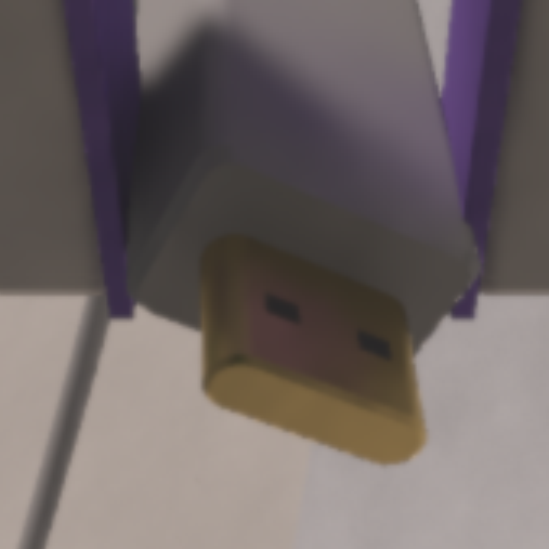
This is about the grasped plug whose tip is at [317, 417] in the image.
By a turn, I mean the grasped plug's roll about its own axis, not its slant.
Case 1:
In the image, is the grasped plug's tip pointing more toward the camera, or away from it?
Toward
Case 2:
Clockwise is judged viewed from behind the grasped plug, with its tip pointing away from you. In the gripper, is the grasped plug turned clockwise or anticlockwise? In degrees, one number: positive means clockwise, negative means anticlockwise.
-29
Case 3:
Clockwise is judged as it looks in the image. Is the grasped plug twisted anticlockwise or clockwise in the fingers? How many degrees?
Clockwise, 29 degrees
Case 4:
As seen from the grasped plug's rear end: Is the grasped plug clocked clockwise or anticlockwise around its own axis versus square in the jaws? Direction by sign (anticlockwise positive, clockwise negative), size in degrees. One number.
29
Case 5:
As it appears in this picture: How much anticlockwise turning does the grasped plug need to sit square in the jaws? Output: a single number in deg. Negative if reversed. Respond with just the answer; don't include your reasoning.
29
